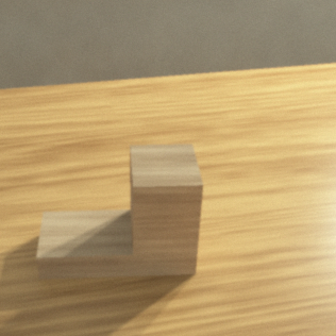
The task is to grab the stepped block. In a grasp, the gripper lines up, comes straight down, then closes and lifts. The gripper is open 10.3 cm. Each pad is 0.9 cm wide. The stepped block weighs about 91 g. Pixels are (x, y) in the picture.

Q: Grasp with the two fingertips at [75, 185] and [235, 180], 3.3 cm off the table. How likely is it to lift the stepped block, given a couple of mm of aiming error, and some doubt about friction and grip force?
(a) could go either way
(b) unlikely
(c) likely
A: a
